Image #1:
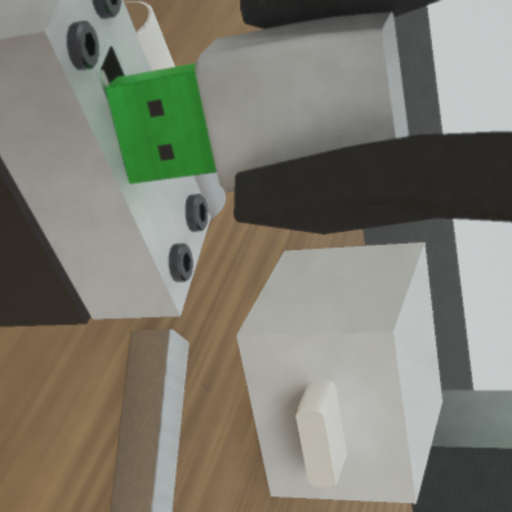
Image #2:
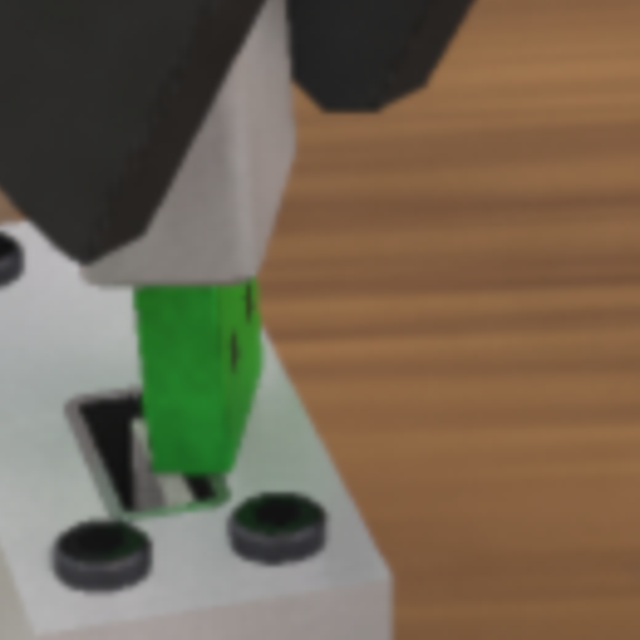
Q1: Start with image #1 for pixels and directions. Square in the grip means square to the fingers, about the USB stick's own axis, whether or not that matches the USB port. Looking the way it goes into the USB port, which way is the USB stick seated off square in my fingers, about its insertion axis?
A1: Counterclockwise

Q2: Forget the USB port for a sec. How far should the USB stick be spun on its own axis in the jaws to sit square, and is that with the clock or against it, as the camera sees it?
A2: 31.7 degrees with the clock

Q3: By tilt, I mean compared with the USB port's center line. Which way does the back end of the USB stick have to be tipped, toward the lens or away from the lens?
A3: Toward the lens

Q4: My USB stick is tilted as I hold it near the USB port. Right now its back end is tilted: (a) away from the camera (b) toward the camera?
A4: a

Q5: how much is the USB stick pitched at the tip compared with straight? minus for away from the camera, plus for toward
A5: +2.5°

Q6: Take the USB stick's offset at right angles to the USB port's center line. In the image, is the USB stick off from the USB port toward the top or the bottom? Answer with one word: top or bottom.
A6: bottom

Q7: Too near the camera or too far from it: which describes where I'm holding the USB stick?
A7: Too near the camera.

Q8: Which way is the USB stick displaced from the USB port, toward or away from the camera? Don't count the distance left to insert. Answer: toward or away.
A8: toward

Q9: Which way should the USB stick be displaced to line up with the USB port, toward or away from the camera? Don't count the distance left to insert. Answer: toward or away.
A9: away

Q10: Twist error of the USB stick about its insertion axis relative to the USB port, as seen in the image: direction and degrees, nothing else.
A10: clockwise 21.9°

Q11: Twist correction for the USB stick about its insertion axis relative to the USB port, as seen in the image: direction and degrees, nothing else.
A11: counterclockwise 21.9°

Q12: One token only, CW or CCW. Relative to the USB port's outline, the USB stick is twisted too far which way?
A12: CW

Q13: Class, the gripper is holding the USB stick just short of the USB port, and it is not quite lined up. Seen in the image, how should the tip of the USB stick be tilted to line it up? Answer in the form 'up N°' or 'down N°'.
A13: up 1.8°
